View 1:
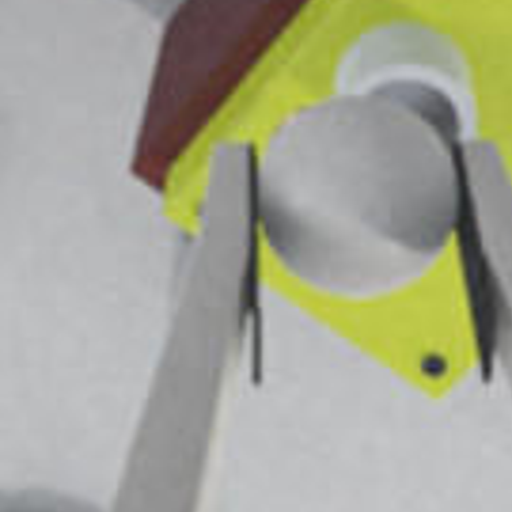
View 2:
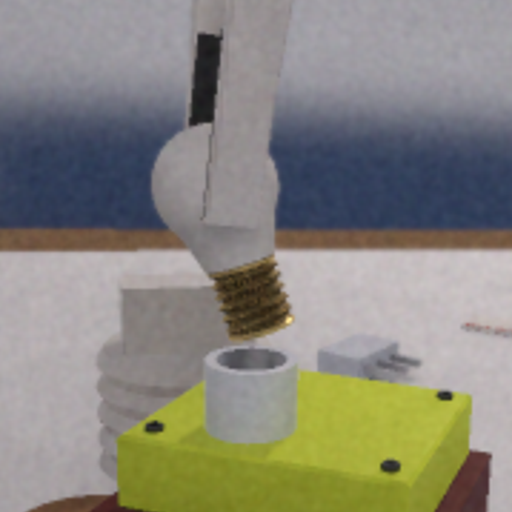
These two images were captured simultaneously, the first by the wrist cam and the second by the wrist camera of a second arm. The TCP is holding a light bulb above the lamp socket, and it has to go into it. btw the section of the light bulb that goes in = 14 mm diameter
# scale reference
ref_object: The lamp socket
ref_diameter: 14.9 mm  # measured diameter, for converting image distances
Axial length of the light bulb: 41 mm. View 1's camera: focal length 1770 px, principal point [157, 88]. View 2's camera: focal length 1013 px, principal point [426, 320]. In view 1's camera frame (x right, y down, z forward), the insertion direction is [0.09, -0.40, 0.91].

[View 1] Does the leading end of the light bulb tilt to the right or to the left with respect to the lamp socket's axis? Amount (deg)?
10.5 degrees left

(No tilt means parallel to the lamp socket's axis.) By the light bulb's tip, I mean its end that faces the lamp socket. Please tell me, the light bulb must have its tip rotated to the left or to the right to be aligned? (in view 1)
To the right.

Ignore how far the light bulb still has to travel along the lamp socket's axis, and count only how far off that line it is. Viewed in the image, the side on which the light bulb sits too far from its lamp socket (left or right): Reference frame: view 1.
Left

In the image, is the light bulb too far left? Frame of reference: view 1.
Yes

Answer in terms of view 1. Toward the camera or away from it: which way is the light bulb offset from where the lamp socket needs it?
Toward

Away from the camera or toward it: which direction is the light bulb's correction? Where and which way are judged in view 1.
Away from the camera.

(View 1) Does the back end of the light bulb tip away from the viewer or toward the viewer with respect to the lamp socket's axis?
toward
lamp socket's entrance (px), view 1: [405, 128]
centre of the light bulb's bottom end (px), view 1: [316, 154]
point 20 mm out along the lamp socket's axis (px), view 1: [410, 195]
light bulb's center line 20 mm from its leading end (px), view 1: [342, 181]
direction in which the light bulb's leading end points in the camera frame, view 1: [-0.07, -0.13, 0.99]
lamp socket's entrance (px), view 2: [251, 359]
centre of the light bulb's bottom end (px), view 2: [262, 330]
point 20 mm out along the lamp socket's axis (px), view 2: [252, 265]
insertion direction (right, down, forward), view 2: [-0.05, 0.96, 0.28]
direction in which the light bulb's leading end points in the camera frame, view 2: [0.27, 0.94, 0.21]
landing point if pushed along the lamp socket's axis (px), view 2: [261, 378]
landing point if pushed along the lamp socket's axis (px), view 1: [317, 122]

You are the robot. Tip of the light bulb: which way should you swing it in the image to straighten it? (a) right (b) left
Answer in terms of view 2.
b
